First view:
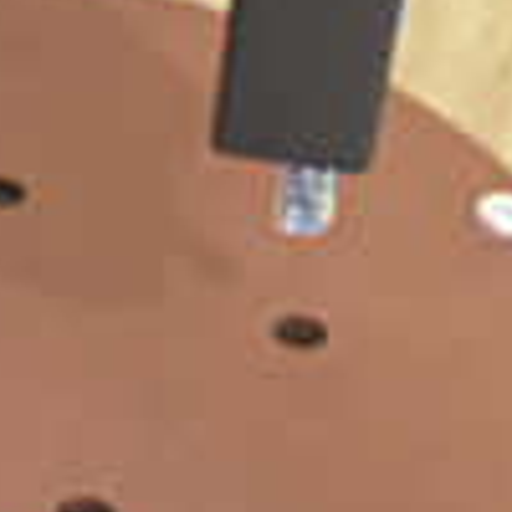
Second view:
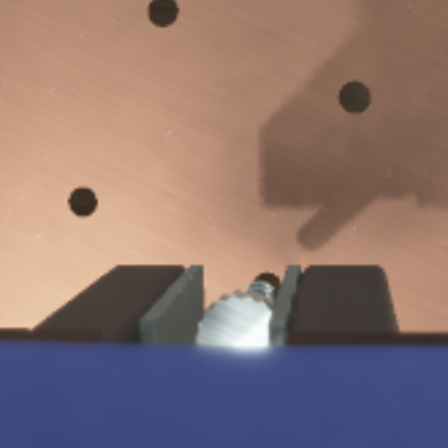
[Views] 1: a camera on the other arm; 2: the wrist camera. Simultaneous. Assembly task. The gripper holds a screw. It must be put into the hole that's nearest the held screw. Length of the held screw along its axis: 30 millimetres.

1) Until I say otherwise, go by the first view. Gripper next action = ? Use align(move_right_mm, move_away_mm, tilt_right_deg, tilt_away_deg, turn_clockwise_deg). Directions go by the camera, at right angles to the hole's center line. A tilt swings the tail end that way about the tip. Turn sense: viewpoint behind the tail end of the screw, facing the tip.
align(2.0, 0.0, 0, 0, 0)
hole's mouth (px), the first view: (299, 332)
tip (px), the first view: (301, 221)
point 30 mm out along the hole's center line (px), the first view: (340, 111)
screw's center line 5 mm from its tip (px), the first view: (308, 184)
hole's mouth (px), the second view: (267, 287)
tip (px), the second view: (259, 295)
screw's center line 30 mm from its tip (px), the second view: (241, 340)
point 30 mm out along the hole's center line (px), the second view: (251, 326)
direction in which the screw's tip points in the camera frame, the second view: [0.00, -0.19, 0.98]
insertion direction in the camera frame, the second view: [0.00, -0.19, 0.98]
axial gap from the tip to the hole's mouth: 15.2 mm
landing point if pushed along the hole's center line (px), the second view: (266, 278)
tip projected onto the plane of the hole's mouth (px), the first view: (282, 329)
